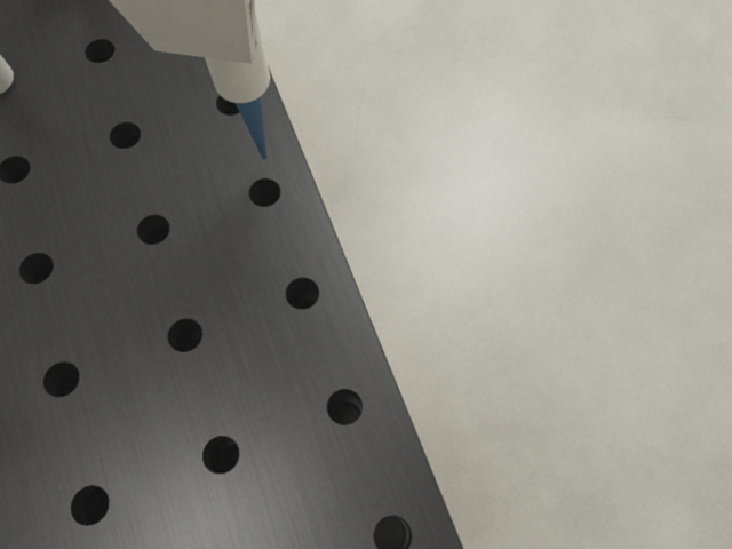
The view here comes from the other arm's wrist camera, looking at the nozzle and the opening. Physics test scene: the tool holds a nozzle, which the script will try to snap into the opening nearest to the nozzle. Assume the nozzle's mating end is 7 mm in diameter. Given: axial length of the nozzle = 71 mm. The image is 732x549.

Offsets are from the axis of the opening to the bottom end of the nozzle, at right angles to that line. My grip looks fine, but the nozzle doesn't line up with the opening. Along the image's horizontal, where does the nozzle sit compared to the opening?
To the right of it.
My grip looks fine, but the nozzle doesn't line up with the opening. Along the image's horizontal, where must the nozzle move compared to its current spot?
To the left of it.
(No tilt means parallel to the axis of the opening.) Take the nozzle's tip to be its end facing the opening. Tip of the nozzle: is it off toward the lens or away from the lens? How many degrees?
Away from the lens, 2°
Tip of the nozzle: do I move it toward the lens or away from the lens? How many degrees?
Toward the lens, 2°
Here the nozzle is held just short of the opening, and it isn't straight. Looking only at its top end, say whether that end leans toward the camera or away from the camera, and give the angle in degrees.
Toward the camera, 2°
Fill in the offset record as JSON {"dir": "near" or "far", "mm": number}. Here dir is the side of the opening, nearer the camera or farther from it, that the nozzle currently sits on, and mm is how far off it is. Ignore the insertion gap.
{"dir": "far", "mm": 7}
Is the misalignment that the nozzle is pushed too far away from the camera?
Yes
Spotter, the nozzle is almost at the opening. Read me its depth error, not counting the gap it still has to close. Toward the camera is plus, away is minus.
-7 mm
